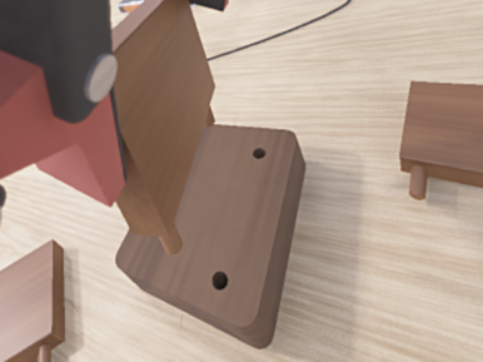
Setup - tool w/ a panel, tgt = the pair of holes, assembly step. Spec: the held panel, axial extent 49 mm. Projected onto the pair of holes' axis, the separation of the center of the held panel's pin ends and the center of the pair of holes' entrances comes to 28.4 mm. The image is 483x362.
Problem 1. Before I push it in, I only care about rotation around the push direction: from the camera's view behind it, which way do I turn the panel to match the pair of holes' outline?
Clockwise
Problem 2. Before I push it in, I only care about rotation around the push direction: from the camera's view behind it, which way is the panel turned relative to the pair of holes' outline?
Counterclockwise
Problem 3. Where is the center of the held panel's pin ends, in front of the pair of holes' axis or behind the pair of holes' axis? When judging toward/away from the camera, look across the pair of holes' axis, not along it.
In front
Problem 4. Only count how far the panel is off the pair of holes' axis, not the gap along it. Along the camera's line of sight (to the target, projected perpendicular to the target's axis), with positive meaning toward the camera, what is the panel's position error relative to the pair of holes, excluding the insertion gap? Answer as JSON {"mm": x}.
{"mm": 2.4}
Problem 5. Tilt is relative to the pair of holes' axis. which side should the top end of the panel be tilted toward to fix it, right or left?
left
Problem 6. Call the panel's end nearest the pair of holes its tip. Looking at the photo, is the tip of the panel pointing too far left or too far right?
It's pointing too far left.
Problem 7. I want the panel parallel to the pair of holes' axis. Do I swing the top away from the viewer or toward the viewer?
Toward
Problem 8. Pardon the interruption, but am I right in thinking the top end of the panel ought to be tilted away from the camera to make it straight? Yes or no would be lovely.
No
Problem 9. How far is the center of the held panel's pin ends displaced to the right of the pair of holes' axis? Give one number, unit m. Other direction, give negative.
-0.0068
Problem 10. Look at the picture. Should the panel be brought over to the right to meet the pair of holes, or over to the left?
right
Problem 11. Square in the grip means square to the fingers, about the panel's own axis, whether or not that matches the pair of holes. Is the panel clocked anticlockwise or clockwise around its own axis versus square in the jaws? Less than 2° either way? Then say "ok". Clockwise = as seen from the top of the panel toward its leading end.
Anticlockwise
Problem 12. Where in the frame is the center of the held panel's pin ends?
[196, 172]
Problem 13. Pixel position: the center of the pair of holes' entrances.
[242, 208]
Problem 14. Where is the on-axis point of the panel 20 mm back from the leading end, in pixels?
[174, 116]
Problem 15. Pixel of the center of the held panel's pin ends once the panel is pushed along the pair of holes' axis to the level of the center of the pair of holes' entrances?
[228, 225]
